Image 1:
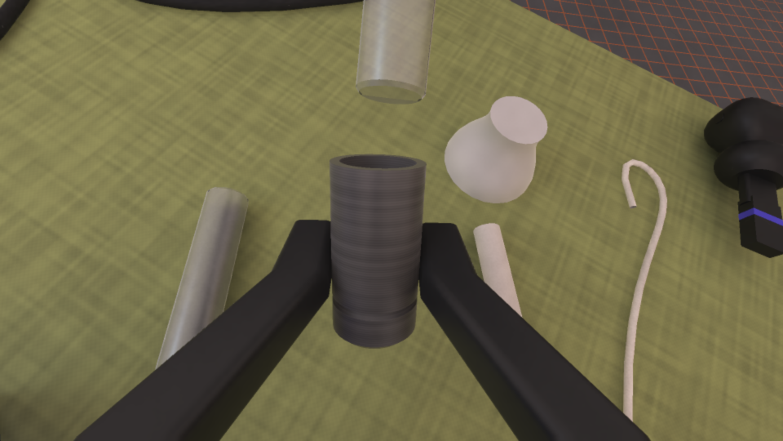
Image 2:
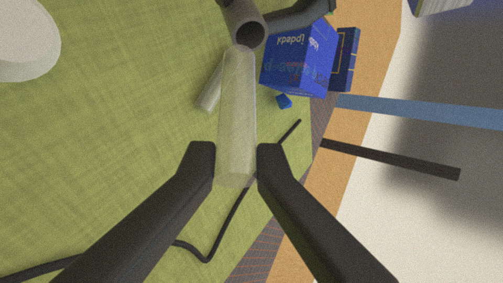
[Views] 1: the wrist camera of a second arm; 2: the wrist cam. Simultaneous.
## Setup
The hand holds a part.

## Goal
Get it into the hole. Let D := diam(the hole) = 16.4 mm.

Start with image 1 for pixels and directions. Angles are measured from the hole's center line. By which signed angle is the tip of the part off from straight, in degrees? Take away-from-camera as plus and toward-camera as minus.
-14°
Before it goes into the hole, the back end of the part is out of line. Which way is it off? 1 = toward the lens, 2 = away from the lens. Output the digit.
2
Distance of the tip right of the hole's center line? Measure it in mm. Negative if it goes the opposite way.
2
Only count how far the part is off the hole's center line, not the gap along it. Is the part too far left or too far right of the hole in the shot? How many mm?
Right, 2 mm
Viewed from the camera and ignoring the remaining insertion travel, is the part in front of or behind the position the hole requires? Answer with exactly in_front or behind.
behind
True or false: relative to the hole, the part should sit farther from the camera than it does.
False
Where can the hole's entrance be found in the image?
(378, 161)
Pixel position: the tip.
(390, 95)
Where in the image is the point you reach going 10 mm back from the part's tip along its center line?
(394, 50)
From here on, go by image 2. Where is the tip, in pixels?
(239, 56)
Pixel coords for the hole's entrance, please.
(250, 36)
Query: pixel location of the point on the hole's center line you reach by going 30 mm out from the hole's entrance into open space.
(266, 73)
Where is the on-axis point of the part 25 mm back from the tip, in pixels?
(238, 93)
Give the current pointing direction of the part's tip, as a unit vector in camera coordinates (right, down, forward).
[-0.01, -0.86, 0.51]
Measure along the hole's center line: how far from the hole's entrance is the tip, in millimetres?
13 mm
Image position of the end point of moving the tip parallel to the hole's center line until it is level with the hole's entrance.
(233, 41)
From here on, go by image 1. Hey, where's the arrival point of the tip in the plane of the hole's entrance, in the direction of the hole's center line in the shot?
(388, 155)
